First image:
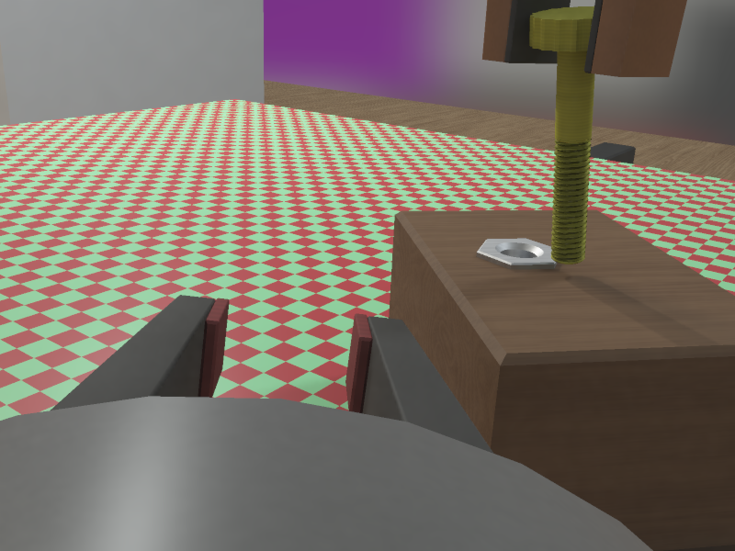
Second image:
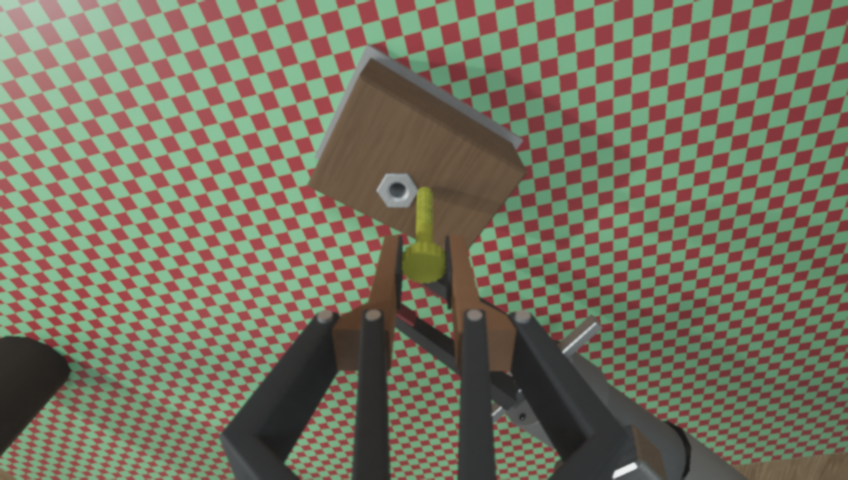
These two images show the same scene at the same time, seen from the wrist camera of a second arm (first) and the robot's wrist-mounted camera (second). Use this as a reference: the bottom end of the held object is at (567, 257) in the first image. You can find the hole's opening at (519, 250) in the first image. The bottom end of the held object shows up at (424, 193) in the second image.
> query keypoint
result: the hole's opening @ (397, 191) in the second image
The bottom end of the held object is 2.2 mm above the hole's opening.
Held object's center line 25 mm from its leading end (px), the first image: (572, 154)
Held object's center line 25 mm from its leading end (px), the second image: (424, 223)
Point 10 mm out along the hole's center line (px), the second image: (396, 200)
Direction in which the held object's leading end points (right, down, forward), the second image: [0.01, -0.65, 0.76]
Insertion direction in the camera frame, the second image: [0.00, -0.53, 0.85]
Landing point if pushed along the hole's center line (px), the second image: (424, 191)
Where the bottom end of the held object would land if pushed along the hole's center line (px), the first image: (566, 266)
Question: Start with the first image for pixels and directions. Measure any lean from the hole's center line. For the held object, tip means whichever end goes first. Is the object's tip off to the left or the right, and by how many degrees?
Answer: The right, 5.3°
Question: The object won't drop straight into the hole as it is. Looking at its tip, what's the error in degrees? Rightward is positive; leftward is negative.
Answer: +5.3°
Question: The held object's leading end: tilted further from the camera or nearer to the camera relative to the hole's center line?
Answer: Further
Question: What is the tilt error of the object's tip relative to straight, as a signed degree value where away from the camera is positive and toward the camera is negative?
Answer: +6.8°
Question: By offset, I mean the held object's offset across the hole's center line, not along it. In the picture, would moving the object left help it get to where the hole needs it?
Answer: Yes
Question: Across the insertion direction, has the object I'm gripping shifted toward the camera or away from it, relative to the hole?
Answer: It has shifted toward the camera.
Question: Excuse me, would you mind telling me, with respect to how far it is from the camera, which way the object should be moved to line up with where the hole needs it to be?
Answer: Farther from the camera
